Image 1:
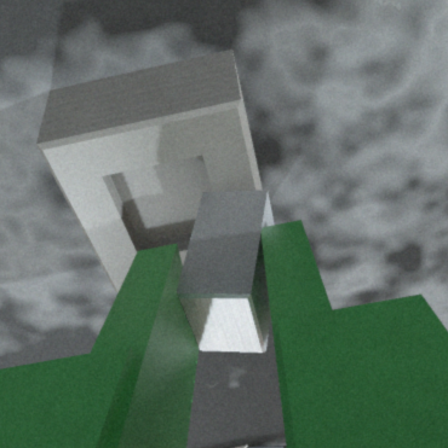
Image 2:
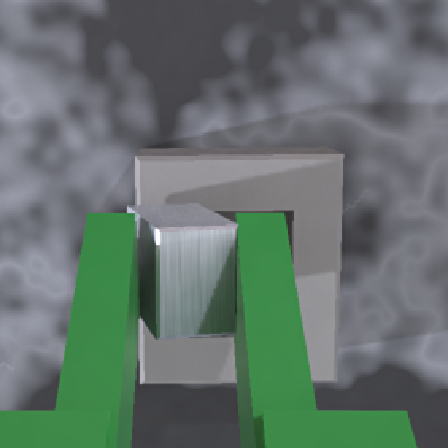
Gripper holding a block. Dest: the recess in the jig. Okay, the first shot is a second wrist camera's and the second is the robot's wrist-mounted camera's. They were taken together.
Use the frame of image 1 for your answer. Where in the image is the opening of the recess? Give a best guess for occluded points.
x=168, y=211
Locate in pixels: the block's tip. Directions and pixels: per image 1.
x=242, y=220
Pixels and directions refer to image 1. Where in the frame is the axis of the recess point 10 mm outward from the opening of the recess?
x=169, y=242
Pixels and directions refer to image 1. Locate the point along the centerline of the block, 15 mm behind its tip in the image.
x=233, y=270
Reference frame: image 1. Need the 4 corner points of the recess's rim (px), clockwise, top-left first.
x=101, y=176, x=202, y=155, x=227, y=242, x=140, y=259
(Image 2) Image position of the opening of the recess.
x=239, y=275
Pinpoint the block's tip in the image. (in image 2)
x=162, y=251
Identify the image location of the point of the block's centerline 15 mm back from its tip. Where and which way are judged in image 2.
x=178, y=266
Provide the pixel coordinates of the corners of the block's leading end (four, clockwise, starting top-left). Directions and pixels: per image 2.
x=129, y=208, x=193, y=206, x=193, y=292, x=131, y=296
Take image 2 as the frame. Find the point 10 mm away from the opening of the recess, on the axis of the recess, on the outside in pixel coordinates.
x=243, y=287
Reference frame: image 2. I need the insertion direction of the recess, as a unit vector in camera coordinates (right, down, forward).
[0.00, -0.20, 0.98]
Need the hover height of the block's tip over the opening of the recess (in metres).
0.0018
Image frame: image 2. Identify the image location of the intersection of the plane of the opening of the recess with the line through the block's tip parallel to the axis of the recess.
x=162, y=249
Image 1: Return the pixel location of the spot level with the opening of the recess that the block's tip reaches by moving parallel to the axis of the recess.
x=242, y=215
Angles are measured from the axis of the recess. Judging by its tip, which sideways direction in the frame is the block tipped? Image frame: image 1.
Right
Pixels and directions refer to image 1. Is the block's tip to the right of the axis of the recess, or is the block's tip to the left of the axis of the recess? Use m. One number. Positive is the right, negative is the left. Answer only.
0.0168
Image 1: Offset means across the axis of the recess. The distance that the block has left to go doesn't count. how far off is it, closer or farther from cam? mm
farther, 2.9 mm
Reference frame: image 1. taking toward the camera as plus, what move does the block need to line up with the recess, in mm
+2.9 mm
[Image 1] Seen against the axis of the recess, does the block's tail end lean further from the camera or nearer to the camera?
Further
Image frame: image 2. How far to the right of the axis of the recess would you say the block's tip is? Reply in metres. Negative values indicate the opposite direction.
-0.0161
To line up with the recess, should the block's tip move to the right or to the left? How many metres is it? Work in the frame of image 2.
0.0161 m right
